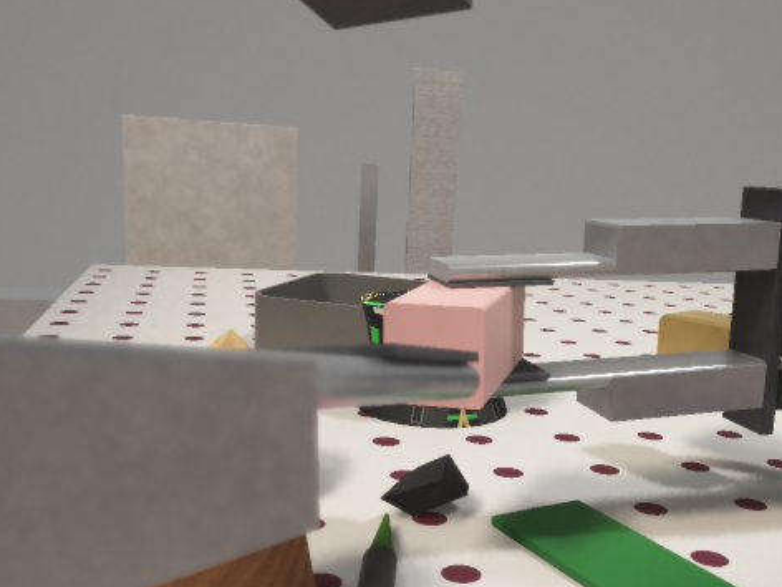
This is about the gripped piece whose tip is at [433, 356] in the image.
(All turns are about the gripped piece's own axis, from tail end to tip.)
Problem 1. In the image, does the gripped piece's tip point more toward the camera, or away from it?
toward
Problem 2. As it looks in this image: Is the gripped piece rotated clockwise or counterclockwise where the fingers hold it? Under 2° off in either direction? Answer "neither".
neither
